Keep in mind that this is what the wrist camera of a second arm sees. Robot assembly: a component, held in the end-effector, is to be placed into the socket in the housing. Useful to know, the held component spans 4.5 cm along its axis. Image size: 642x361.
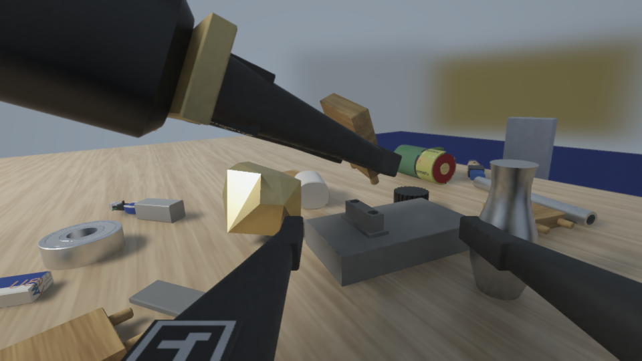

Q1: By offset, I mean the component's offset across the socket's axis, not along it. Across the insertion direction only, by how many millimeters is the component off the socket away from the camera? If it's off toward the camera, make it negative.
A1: +4 mm
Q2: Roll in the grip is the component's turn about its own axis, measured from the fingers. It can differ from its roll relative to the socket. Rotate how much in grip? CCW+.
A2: +14°
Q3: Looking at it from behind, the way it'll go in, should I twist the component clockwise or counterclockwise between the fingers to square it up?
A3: counterclockwise
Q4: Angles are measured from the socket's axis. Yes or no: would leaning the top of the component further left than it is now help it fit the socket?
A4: no
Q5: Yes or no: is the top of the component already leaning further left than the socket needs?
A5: yes
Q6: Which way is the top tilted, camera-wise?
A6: Toward the camera.
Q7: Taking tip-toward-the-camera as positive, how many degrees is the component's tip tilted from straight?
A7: -26 degrees
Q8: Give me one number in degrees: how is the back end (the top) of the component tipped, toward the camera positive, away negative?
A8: +26°
